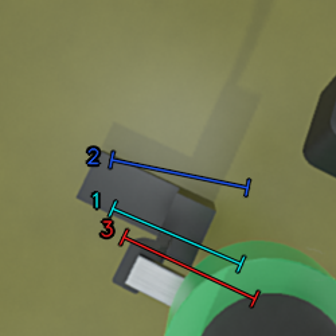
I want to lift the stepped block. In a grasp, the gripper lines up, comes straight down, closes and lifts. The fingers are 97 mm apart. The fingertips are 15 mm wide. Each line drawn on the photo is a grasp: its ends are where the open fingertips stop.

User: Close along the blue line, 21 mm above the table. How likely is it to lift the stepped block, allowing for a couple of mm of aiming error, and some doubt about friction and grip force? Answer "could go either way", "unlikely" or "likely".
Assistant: unlikely
